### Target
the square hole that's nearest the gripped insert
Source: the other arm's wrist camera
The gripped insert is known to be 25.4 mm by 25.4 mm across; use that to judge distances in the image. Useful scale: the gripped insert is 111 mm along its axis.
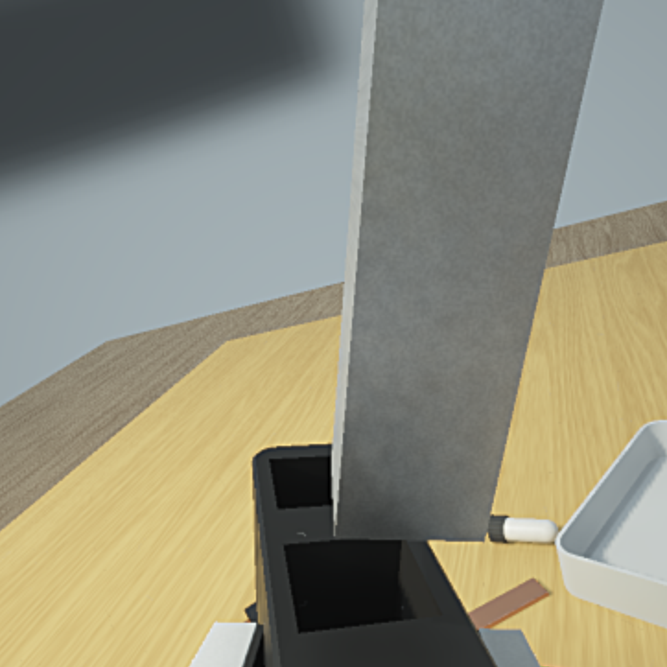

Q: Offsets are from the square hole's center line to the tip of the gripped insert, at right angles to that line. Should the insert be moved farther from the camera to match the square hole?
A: No

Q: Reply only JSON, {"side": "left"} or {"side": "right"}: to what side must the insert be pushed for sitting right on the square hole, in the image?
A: {"side": "left"}

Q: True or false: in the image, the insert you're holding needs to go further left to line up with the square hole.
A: True

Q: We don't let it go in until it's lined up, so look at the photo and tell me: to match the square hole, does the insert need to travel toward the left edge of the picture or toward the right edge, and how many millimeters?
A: Toward the left edge, 7 mm

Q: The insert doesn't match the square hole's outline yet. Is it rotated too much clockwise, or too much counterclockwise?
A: It's rotated too much clockwise.

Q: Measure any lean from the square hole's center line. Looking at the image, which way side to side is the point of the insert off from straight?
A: Left

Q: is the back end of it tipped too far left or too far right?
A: right

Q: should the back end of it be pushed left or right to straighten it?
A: left

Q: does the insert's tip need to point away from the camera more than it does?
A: no
